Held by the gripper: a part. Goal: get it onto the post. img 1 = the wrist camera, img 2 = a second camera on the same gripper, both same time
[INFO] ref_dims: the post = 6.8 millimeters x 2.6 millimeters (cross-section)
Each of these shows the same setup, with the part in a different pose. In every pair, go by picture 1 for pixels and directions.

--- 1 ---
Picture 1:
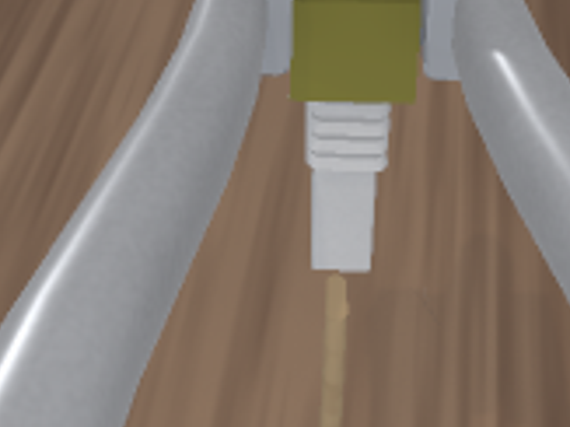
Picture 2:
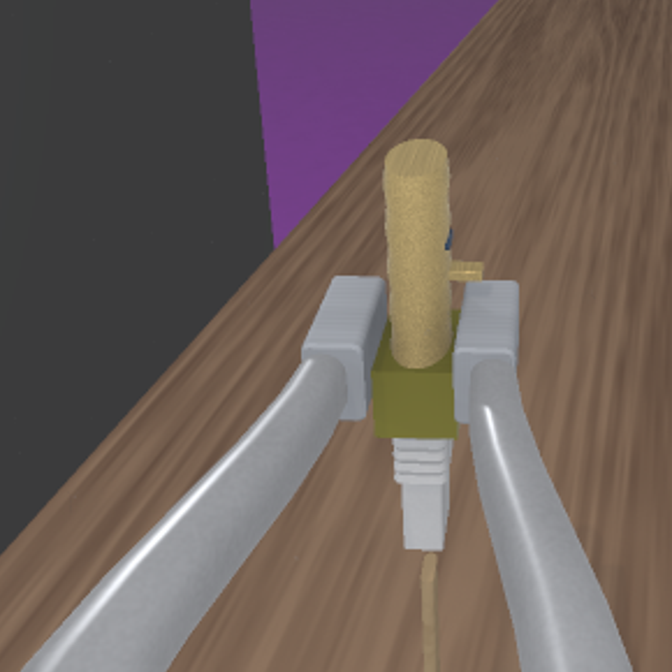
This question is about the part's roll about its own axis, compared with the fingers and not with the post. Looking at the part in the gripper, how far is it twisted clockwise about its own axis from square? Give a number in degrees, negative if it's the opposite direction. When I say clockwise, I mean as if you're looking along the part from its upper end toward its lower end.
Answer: 0

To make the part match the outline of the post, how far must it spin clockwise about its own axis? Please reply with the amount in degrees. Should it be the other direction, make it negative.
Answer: 0

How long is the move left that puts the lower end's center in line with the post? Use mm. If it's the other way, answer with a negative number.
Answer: 0.0

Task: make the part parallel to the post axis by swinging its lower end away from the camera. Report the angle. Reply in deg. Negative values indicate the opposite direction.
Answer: 0
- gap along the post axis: 10.4 mm

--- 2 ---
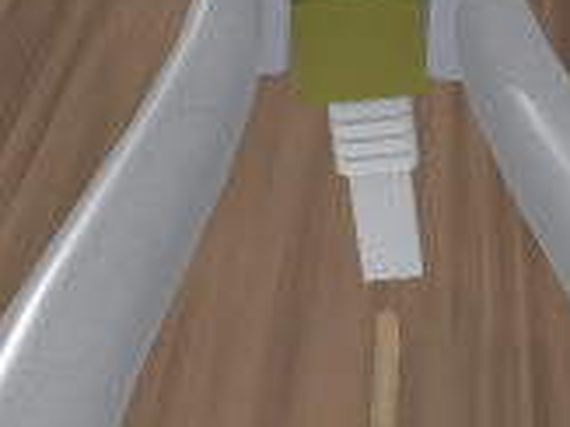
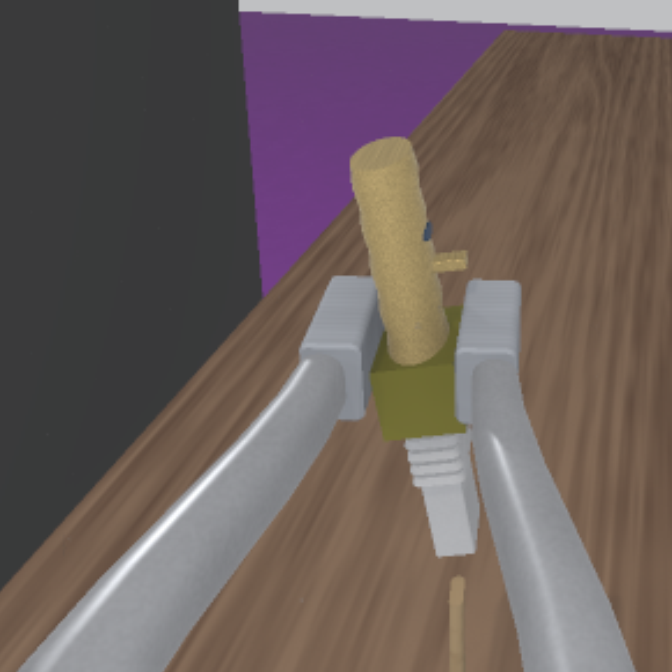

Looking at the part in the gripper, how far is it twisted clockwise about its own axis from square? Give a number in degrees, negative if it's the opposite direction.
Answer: 0

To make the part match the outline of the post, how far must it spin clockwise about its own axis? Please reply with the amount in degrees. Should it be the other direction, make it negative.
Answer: -1

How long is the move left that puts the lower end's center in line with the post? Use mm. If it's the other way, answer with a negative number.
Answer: -0.3

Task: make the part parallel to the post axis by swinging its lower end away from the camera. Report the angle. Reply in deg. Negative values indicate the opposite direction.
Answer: -2
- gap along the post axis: 9.9 mm

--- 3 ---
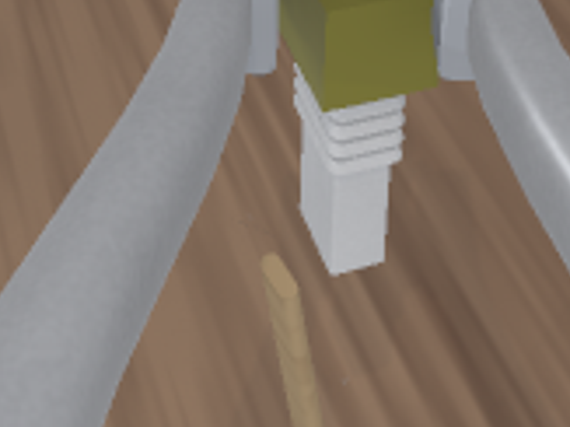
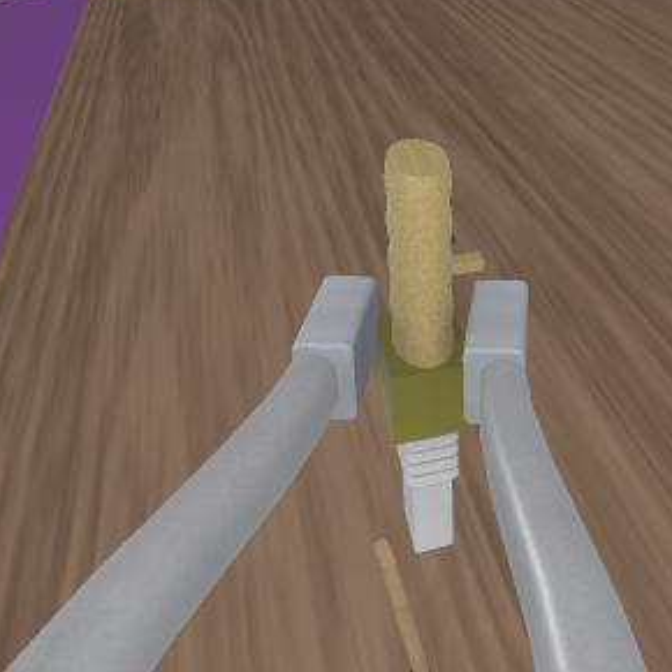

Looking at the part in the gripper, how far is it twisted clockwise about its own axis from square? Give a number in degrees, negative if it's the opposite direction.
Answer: -20

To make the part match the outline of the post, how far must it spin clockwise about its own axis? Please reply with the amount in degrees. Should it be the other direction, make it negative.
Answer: -10

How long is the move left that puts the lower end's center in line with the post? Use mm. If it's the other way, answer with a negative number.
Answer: 8.4

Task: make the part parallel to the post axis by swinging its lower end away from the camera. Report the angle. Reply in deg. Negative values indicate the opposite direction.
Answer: 4
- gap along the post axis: 0.9 mm

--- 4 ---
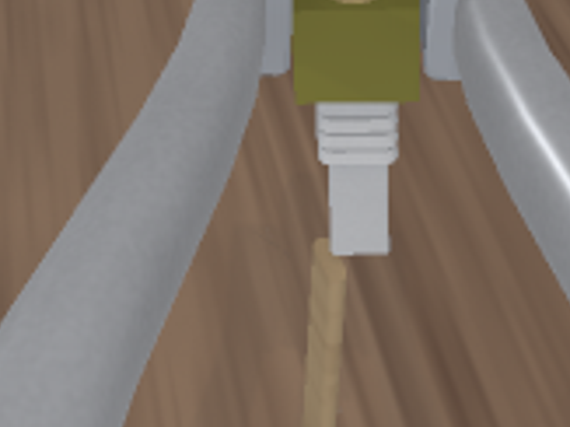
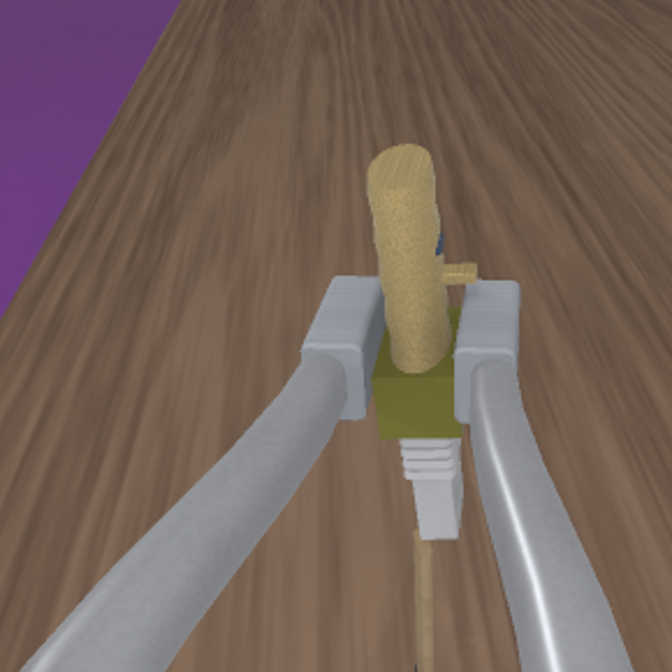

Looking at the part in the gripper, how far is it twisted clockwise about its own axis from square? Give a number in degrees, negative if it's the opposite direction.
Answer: 0

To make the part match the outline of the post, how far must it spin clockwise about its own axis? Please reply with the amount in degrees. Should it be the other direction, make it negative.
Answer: -22

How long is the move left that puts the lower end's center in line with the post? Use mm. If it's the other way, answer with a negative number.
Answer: 3.2

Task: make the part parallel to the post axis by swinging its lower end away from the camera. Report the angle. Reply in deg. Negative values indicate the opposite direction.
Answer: -3
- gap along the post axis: 4.0 mm

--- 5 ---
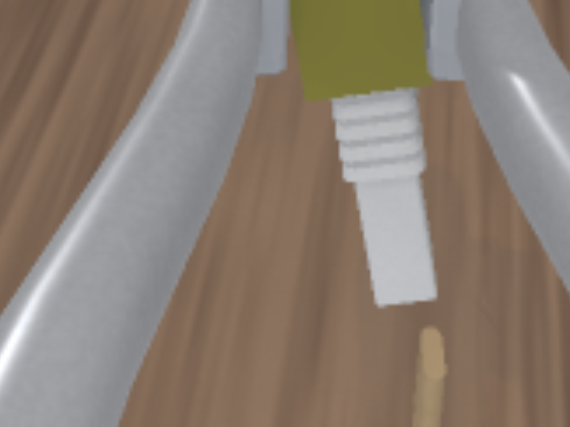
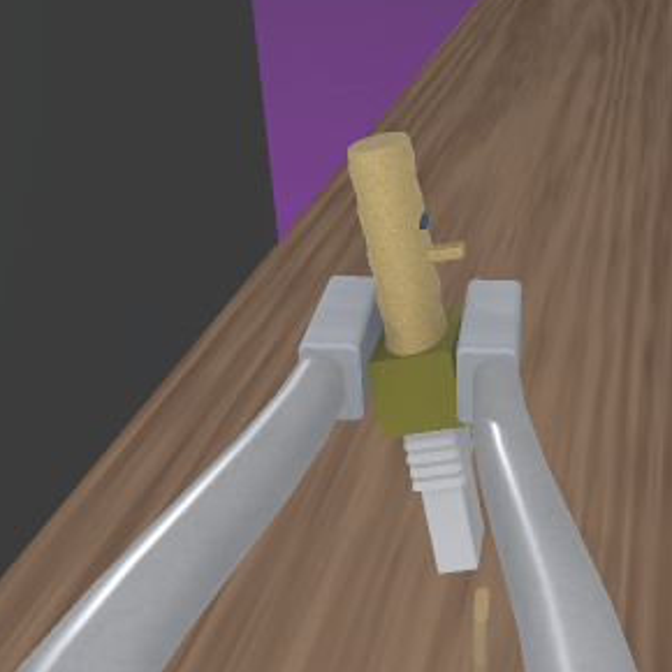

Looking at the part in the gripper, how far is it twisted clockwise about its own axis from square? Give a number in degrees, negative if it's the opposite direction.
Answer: 1

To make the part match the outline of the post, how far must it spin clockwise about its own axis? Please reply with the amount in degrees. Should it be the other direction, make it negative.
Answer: 0

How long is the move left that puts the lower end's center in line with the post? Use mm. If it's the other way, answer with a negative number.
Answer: -4.2

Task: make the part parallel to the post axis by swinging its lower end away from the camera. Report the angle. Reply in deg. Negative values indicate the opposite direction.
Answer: 11
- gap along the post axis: 8.9 mm

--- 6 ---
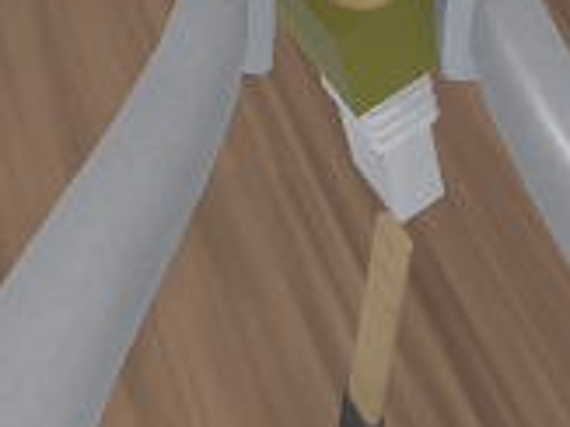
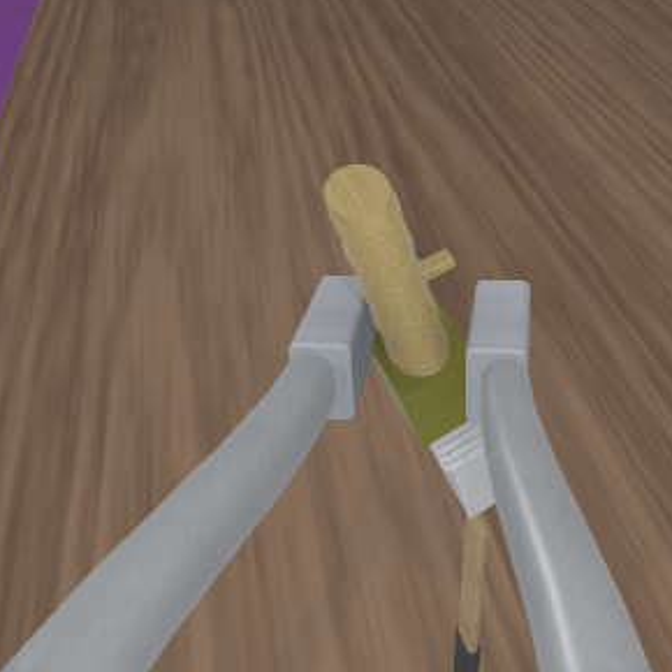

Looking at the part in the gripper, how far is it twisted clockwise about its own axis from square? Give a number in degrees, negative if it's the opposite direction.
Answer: -31

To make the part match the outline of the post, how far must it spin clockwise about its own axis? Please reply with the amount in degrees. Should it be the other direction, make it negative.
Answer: 1

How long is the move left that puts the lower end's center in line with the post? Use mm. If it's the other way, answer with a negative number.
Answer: -0.8

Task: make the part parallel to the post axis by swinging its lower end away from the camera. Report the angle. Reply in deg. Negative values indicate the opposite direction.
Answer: -10
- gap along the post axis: 11.7 mm
